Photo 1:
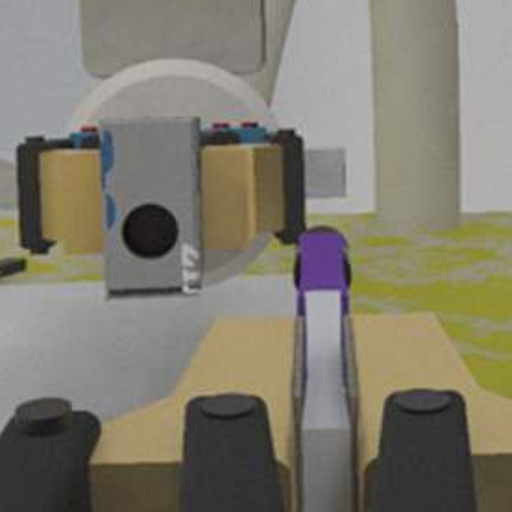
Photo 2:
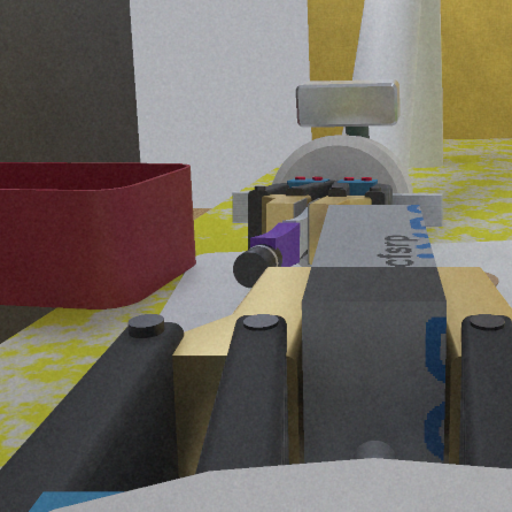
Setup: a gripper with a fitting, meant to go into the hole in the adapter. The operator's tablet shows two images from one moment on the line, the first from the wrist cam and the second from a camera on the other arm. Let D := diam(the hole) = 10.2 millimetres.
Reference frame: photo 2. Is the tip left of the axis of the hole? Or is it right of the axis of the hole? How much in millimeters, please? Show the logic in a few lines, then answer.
Tip at (250, 270), hole at (374, 306)
Gap along the axis ≈ 28.2 mm
Pushed straight in, it lands at (226, 313)
Its miss has a component of 140.3 px left
Scale that way ≈ 4.79 px/mm
Offset = 140.3 / 4.79 = 29.3 mm
Answer: 29.3 mm left
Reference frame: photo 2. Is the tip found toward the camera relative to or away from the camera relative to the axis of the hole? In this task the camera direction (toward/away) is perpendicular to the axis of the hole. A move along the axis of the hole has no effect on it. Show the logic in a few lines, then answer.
Tip at (250, 270), hole at (374, 306)
Gap along the axis ≈ 28.2 mm
Pushed straight in, it lands at (226, 313)
Its miss has a component of 44.8 px away from the camera
Scale that way ≈ 4.54 px/mm
Offset = 44.8 / 4.54 = 9.9 mm
Answer: away
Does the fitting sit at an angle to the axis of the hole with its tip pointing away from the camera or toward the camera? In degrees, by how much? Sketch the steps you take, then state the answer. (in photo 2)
Tip at (250, 270)
50 mm back along its center line: (291, 240)
If it were straight, that would be at (278, 220)
The difference has a component of 15.6 px away from the camera
At about 3.01 px/mm, that's 15.6 / 3.01 = 5.2 mm
Its back end leans asin(5.2 / 50) = 6° that way, so its tip points toward the camera
Answer: 6° toward
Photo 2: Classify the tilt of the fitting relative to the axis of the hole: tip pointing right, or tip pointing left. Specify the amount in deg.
7° left
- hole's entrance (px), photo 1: (150, 231)
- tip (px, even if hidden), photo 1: (321, 251)
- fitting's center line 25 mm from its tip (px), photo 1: (322, 294)
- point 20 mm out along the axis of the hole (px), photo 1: (142, 243)
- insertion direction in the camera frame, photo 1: [-0.10, -0.04, 0.99]
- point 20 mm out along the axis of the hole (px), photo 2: (374, 275)
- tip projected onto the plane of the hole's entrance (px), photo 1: (309, 233)
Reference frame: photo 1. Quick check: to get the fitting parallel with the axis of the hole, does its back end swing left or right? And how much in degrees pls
5° right
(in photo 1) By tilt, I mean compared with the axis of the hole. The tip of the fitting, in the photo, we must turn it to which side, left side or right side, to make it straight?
left
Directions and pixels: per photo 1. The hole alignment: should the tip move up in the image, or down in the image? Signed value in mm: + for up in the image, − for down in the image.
0.6
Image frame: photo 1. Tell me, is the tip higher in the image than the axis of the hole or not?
no
